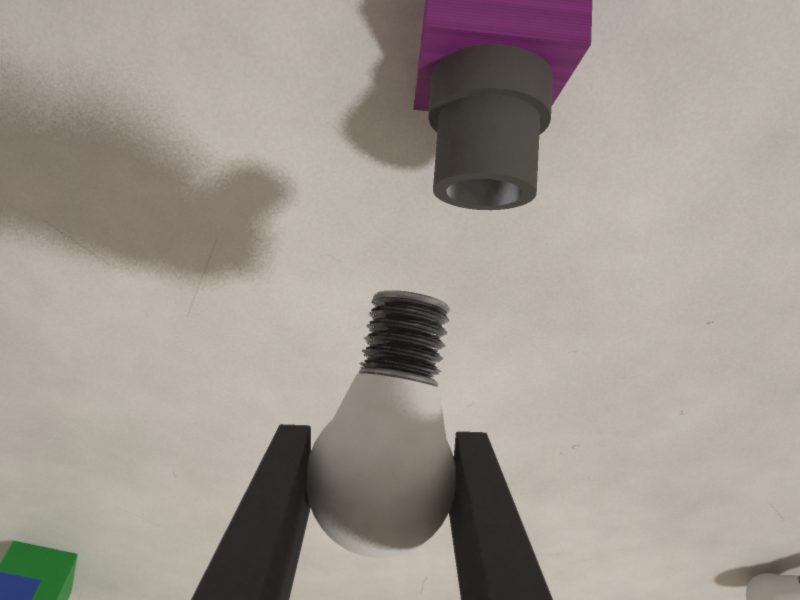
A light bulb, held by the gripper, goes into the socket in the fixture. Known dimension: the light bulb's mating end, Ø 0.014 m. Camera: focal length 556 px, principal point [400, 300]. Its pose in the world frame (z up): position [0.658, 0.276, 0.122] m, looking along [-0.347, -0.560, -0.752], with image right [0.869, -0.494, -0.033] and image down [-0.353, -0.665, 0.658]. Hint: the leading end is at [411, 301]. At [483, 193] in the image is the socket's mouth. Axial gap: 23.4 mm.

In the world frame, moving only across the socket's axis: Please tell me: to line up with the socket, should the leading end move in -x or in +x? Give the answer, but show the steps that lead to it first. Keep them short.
Move right ≈ 11.6 mm, along [0.87, -0.49, 0.08]
Move away from the camera ≈ 8.6 mm, along [-0.34, -0.70, -0.63]
x: 11.6 × 0.87 + 8.6 × -0.34 = 7.2 mm
Answer: +x
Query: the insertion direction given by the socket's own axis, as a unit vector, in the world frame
[0.36, 0.52, -0.77]
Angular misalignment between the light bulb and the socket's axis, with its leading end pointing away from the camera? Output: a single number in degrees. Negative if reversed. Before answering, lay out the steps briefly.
If it were straight, the light bulb would be seen about 81° from end-on
It's seen about 77° from end-on
Its rear end leans 81 - 77 = 4° towards the camera, so its leading end points away from the camera
Answer: +4
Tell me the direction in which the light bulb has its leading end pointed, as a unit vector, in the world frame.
[0.41, 0.43, -0.81]
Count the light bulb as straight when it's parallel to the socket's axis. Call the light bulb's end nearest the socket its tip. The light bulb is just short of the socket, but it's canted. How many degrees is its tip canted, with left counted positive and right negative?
-5°
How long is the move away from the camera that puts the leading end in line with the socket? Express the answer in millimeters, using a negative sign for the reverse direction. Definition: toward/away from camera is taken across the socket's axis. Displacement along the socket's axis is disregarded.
+8.6
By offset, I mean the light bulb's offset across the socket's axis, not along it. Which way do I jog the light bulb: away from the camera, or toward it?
away
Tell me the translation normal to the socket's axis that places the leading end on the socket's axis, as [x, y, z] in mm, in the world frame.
[7.2, -11.7, -4.5]
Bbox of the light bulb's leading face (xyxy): [373, 289, 450, 311]
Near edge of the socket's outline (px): [487, 178]
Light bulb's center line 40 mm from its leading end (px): [368, 546]
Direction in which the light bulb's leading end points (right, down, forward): [0.17, -0.96, 0.23]
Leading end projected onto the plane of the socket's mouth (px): [422, 172]
